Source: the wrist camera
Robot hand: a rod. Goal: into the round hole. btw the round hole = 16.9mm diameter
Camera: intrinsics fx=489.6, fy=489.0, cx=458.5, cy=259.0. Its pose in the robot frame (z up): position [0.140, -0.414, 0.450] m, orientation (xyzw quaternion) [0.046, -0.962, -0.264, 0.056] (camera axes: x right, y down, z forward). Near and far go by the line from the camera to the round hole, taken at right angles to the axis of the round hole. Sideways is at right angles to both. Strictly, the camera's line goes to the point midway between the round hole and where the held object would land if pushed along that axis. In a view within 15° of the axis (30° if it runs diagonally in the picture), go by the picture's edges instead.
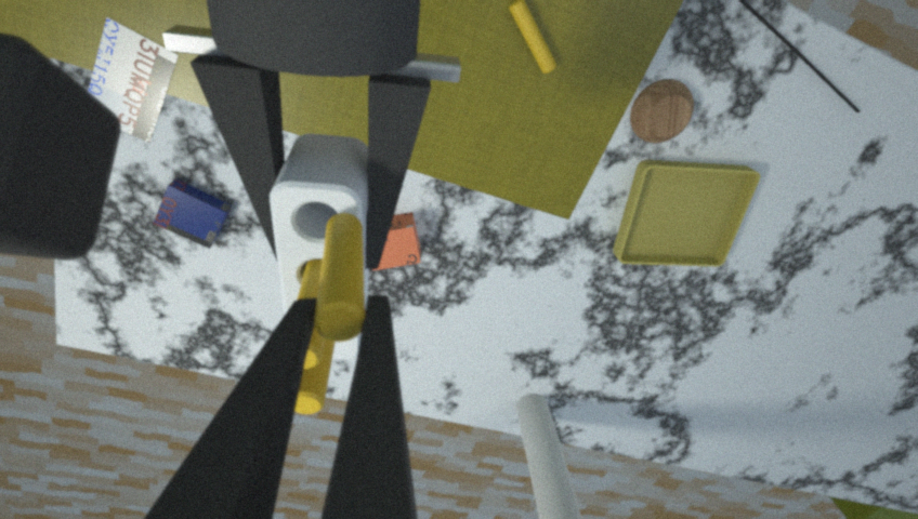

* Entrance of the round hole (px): (317, 222)
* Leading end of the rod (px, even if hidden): (344, 227)
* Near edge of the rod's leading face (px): (347, 214)
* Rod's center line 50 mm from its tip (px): (341, 299)
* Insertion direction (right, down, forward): [-0.06, -0.62, 0.79]
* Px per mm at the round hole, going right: 2.8
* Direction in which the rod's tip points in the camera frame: [-0.18, -0.47, 0.86]
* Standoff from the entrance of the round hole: 1.2 mm
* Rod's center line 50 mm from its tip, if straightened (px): (324, 322)
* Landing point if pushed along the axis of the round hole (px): (345, 225)
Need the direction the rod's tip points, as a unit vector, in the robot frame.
[0.09, 0.05, -0.99]
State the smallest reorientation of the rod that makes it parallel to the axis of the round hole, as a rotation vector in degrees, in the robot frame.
[-10, 6, -1]
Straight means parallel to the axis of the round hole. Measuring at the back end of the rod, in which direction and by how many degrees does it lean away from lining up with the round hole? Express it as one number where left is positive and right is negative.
-3°
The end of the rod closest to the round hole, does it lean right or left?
It leans left.
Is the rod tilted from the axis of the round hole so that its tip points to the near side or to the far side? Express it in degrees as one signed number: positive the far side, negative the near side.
11
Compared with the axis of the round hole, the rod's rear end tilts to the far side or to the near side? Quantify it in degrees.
Near side, 11°
